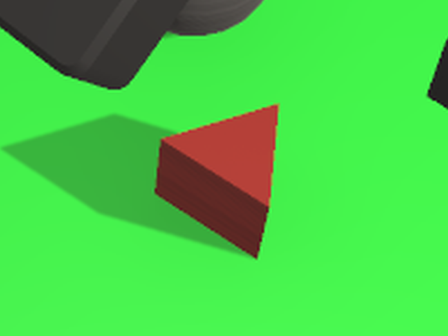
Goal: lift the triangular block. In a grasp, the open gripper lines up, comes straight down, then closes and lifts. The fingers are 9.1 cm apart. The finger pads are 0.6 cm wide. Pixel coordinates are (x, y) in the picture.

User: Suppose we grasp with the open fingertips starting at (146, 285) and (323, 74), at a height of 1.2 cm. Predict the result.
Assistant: It's held firmly, and lifts cleanly.
